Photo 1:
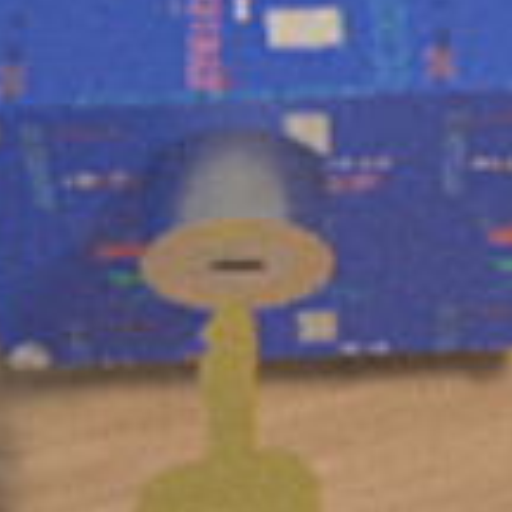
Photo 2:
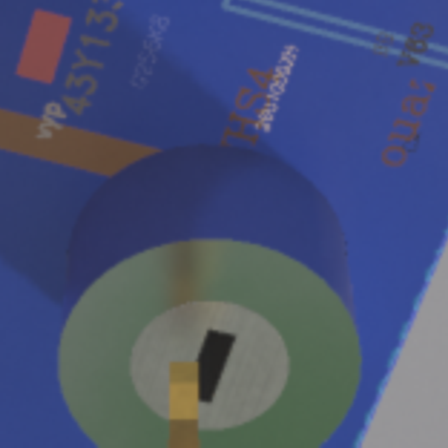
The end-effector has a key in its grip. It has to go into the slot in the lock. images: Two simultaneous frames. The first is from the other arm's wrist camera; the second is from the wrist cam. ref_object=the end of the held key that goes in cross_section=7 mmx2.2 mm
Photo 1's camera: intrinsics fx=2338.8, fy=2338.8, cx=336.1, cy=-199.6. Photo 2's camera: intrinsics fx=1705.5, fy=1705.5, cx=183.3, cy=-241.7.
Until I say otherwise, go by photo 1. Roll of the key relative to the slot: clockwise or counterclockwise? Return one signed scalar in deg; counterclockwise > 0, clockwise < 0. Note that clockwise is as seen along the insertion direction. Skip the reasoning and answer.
17
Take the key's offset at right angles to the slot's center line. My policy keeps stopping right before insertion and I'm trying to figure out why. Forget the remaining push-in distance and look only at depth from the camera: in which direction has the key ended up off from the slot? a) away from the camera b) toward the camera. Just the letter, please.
a
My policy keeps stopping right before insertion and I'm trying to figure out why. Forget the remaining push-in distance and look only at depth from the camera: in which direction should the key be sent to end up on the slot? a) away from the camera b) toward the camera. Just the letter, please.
b
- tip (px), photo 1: (226, 299)
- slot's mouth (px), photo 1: (236, 265)
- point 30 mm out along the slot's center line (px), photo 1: (238, 488)
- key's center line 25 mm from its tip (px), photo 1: (227, 484)
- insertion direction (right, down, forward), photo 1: [-0.03, -0.78, 0.63]
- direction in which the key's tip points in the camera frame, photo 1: [-0.03, -0.78, 0.63]
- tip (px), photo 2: (183, 372)
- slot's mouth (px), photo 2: (209, 366)
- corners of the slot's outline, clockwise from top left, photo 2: (208, 327), (236, 334), (210, 403), (182, 396)
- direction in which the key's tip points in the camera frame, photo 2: [0.00, -0.35, 0.94]
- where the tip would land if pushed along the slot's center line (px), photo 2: (183, 343)
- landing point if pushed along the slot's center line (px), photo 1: (225, 275)
